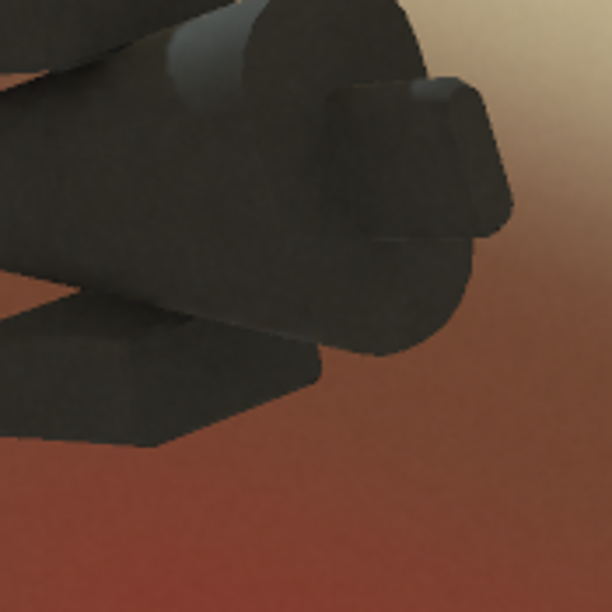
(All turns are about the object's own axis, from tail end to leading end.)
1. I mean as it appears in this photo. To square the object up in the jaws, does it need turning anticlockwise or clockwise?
Clockwise
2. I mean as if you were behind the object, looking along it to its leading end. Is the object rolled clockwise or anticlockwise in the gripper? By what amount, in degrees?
Clockwise, 4 deg
